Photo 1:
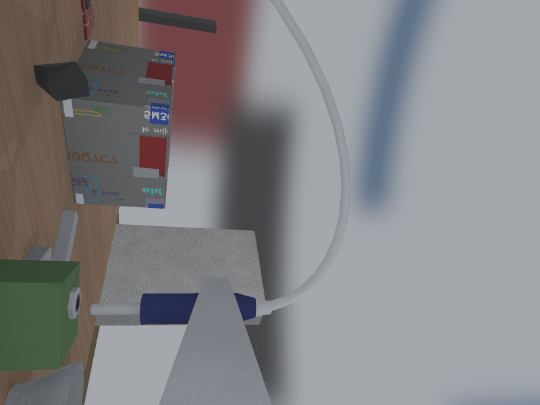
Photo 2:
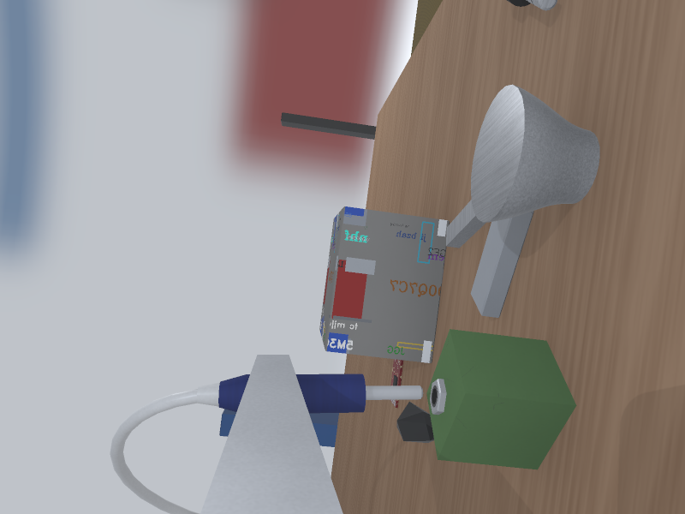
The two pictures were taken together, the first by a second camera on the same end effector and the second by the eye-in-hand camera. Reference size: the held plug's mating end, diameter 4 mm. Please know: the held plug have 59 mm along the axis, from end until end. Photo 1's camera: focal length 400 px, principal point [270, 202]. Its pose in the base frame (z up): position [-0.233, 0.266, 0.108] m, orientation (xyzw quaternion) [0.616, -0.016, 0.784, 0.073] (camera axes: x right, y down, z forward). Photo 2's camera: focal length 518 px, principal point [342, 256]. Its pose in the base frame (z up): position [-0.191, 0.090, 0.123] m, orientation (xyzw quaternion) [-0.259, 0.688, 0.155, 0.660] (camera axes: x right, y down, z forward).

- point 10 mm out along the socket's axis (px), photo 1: [107, 303]

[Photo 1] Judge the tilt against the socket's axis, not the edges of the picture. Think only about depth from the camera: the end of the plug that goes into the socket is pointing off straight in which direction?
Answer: Away from the camera

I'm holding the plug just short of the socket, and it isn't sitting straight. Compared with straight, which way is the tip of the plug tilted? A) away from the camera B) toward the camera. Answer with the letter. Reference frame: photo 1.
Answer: A
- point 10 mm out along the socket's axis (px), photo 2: [402, 392]
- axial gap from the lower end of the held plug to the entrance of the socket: 4 mm
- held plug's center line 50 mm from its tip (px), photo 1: [230, 307]
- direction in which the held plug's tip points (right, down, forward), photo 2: [0.99, 0.03, 0.13]
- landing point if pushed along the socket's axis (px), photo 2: [436, 394]
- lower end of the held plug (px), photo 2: [421, 392]
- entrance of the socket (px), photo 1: [77, 303]
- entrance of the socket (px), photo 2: [434, 396]
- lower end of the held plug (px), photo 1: [90, 309]

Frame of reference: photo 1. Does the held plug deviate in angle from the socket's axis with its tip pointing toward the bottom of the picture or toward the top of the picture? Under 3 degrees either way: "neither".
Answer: neither

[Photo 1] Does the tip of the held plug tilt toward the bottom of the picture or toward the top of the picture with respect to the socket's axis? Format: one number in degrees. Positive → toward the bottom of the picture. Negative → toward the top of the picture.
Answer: 1
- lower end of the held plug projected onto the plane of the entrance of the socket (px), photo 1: [77, 309]
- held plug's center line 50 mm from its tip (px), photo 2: [252, 394]

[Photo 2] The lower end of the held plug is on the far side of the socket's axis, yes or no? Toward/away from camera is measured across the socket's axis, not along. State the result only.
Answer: no

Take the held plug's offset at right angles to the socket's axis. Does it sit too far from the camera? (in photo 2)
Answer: No.
